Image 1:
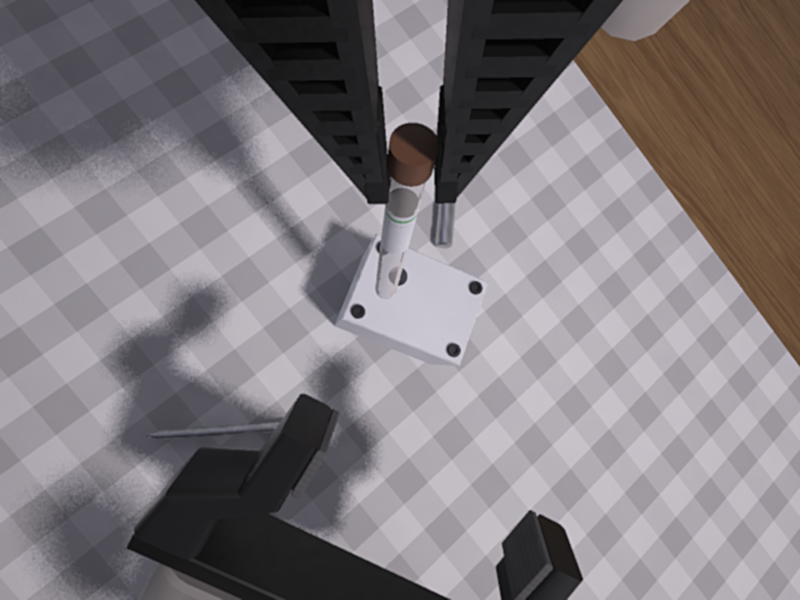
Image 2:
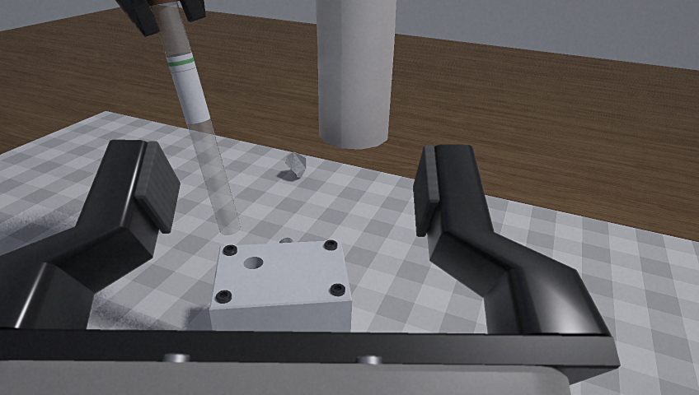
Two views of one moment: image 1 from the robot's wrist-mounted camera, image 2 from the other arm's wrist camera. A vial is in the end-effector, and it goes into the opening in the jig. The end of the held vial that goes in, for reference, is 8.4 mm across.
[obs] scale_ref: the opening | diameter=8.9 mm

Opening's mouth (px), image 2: (253, 262)
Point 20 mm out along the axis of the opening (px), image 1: (407, 267)
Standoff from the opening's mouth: 2.8 cm
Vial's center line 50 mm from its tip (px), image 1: (396, 234)
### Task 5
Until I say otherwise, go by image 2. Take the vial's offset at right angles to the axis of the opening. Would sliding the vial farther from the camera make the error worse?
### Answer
No
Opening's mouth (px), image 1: (398, 276)
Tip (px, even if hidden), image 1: (385, 289)
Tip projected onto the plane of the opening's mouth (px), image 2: (237, 283)
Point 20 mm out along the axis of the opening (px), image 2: (250, 226)
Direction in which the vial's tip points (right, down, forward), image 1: [-0.10, 0.28, 0.95]
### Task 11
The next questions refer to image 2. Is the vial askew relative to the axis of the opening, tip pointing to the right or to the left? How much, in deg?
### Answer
Right, 8°
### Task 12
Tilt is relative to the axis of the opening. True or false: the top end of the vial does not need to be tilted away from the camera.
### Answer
True
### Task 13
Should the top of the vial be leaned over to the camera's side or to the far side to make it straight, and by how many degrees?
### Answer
To the camera's side, 8 degrees.
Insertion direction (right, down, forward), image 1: [-0.21, 0.11, 0.97]
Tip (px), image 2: (230, 230)
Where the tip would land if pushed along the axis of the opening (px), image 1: (374, 298)
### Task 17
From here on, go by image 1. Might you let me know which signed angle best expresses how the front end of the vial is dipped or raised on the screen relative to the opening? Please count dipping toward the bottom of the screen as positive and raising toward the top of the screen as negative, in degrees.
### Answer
+10°
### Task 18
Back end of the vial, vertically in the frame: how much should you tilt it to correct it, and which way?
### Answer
10°, down
